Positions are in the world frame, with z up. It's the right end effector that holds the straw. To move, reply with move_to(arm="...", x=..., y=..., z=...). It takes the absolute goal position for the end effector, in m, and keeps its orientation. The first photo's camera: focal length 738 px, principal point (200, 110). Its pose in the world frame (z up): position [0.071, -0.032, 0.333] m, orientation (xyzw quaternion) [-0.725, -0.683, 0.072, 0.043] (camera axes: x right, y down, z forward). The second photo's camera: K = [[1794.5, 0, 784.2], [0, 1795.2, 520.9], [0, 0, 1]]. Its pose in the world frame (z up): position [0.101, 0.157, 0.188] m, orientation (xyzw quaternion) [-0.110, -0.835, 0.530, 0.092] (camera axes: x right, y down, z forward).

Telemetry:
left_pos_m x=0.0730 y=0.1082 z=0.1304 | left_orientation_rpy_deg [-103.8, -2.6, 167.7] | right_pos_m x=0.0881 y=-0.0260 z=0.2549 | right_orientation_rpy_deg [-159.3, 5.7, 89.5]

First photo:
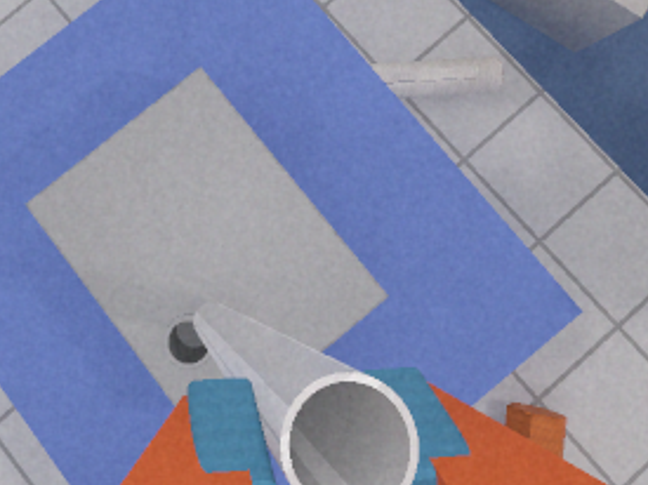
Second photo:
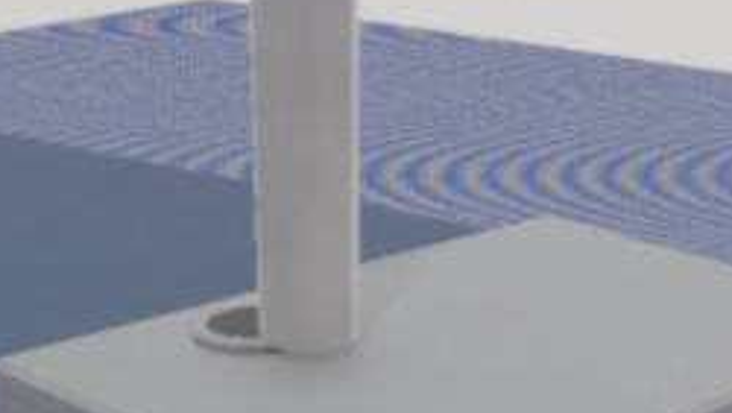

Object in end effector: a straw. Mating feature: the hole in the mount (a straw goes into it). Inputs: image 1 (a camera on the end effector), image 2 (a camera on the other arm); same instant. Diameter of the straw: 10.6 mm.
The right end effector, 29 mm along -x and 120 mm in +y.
move_to(arm="right", x=0.0591, y=0.0940, z=0.2549)
